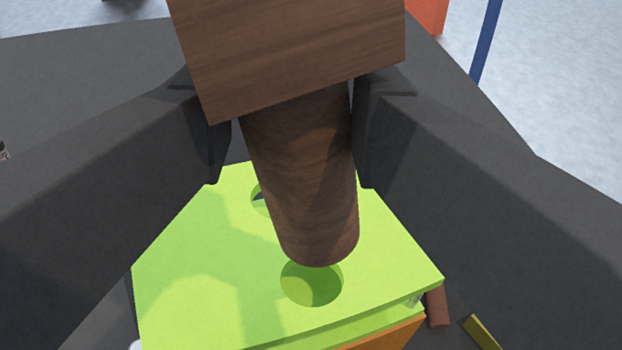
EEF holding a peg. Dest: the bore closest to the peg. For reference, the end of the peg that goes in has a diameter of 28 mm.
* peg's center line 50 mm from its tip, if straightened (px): [333, 127]
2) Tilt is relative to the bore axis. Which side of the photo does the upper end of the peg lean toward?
The left.
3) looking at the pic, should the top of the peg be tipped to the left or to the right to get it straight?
right
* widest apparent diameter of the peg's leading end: 69 px
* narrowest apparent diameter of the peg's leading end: 56 px
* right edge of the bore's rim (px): [343, 282]
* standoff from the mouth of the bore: 46 mm
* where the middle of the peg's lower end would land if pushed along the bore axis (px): [311, 292]
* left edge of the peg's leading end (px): [285, 234]
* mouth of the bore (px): [312, 279]
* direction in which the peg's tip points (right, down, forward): [0.15, 0.80, 0.58]
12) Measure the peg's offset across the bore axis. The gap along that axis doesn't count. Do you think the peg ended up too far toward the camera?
Yes
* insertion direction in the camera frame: [-0.03, 0.81, 0.58]
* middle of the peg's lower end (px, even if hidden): [319, 235]
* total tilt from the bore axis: 10°
